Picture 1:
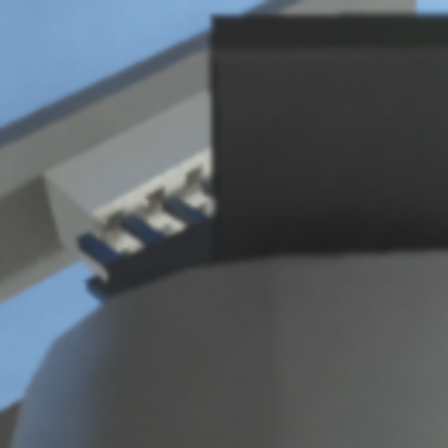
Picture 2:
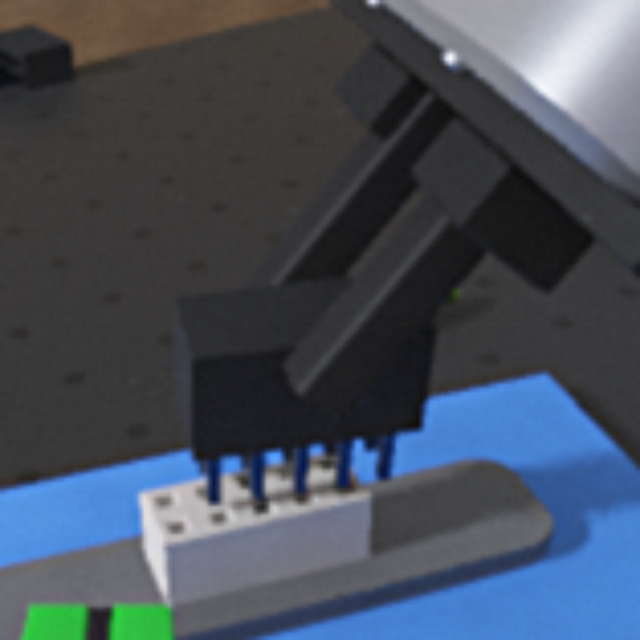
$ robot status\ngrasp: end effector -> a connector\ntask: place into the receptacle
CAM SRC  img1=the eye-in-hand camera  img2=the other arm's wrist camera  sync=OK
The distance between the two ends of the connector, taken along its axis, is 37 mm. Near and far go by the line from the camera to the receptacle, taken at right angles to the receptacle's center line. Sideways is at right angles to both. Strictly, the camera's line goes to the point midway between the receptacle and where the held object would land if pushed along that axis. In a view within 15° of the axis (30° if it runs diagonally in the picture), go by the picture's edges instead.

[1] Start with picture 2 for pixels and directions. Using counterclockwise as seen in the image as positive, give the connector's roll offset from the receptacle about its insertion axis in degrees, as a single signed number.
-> -6.3
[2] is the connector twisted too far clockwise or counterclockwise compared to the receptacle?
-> clockwise
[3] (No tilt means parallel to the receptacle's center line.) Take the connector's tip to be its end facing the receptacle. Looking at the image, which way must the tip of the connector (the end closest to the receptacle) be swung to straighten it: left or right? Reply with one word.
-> right
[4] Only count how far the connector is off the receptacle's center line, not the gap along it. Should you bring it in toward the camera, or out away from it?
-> In toward the camera
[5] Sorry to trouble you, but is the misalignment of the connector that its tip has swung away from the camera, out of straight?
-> Yes
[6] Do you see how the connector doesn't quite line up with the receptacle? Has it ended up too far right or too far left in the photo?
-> It's ended up too far right.
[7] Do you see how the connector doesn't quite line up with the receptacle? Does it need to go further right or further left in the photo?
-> It needs to go further left.
